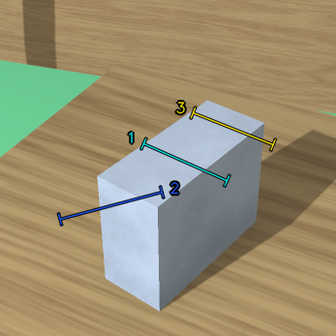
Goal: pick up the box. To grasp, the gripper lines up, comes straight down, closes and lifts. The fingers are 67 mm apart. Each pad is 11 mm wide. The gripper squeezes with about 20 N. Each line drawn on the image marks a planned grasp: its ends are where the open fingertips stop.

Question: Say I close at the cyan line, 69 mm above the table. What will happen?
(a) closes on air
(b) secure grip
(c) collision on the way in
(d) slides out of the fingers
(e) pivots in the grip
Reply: b
